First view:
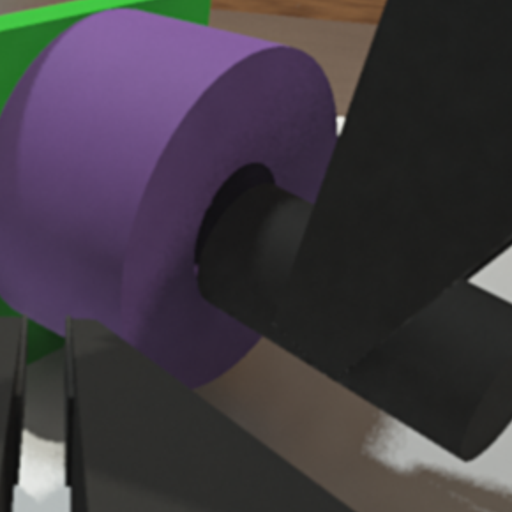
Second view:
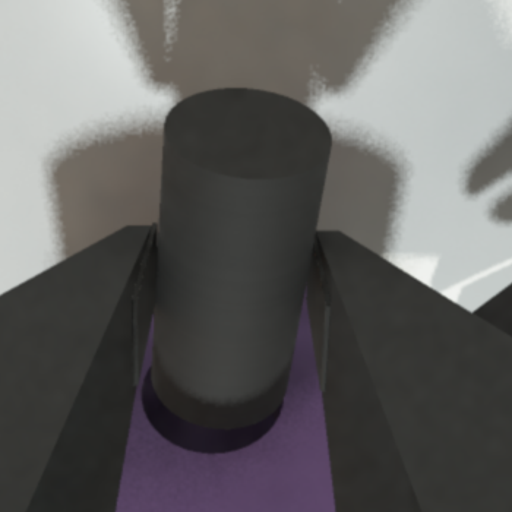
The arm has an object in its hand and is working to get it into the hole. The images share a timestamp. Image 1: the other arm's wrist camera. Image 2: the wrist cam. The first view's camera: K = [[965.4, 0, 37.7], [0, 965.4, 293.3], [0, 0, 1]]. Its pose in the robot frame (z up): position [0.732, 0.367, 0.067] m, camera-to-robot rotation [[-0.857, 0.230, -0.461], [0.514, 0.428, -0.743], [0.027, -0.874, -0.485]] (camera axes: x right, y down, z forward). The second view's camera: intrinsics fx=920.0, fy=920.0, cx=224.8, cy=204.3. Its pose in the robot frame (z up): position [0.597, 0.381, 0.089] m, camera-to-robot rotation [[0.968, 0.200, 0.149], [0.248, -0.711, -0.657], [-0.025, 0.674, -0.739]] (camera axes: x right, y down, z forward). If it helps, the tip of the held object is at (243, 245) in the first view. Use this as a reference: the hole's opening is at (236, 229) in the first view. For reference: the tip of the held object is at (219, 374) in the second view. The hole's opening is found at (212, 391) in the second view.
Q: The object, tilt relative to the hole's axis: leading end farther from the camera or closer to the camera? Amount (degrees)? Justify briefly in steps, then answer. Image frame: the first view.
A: Leading end at (243, 245)
30 mm back along its center line: (397, 331)
If it were straight, that would be at (409, 311)
The difference has a component of 0.9 px closer to the camera
At about 2.24 px/mm, that's 0.9 / 2.24 = 0.4 mm
Its back end leans asin(0.4 / 30) = 1° that way, so its leading end points farther from the camera
Final answer: 1 deg farther
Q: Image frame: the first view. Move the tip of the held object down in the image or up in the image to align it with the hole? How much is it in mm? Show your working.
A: Leading end at (243, 245), hole at (236, 229)
Gap along the axis ≈ 2.4 mm
Pushed straight in, it lands at (231, 240)
Its miss has a component of 12.3 px down in the image
Scale that way ≈ 5.9 px/mm
Offset = 12.3 / 5.9 = 2.1 mm
Final answer: 2.1 mm up
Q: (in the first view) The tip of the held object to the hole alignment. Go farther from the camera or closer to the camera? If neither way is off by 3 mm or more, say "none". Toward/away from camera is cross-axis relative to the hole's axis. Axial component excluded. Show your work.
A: The first view: leading end at (243, 245), hole at (236, 229)
The second view: leading end at (219, 374), hole at (212, 391)
Let g be the gap along the axis, d the offset away from the first view's camera, and s the offset downward in the first view
s ≈ 2.1 mm
In the first view it looks 2.0 mm out along the axis: 0.88 g + 0.48 d = 2.0
In the second view it looks 1.2 mm across the axis (right is positive): -0.86 d + 0.5 s = 1.2
Solving: g = 2.4 mm, d = -0.2 mm
Final answer: none
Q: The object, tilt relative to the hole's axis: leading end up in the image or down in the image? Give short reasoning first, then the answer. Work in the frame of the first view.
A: Leading end at (243, 245)
30 mm back along its center line: (397, 331)
If it were straight, that would be at (409, 311)
The difference has a component of 23.3 px down in the image
At about 6.69 px/mm, that's 23.3 / 6.69 = 3.5 mm
Its back end leans asin(3.5 / 30) = 7° that way, so its leading end points up in the image
Final answer: up
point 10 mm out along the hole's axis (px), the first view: (287, 248)
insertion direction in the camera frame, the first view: [-0.70, -0.36, 0.61]
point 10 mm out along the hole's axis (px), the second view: (213, 353)
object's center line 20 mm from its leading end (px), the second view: (230, 284)
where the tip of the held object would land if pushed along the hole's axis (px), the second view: (219, 383)
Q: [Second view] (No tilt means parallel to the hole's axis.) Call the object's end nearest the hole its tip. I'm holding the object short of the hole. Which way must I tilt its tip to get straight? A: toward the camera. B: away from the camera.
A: B
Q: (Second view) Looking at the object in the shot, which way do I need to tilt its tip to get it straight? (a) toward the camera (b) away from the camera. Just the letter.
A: b
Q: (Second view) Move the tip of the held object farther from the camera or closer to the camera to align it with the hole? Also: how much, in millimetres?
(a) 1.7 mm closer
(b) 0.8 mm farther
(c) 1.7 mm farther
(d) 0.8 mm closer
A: a
